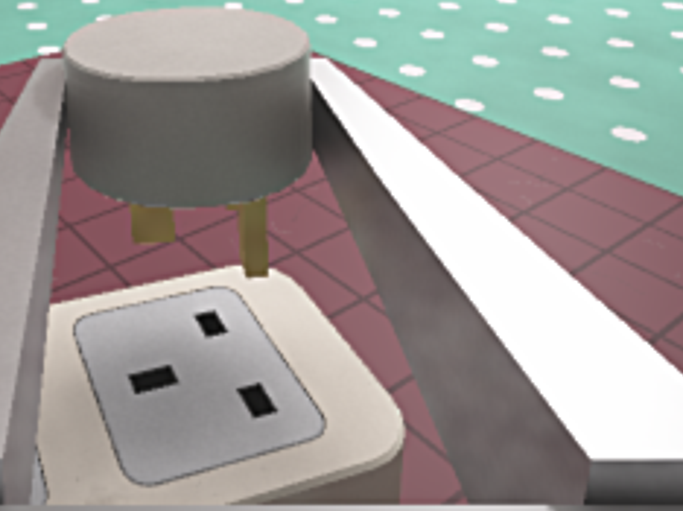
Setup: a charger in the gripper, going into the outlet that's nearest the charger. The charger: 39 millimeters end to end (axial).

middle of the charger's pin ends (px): [193, 236]
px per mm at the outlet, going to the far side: 3.8
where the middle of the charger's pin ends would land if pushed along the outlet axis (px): [193, 378]
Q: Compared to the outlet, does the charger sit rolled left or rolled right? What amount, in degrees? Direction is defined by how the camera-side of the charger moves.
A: left, 16 degrees
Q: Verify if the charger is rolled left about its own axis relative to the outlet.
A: yes
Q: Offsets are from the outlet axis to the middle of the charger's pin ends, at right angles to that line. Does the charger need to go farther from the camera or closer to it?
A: Farther from the camera, by 2.0 mm.
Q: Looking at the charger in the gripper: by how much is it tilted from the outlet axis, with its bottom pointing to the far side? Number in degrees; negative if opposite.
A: -2
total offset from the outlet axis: 2.2 mm
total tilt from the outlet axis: 3 degrees
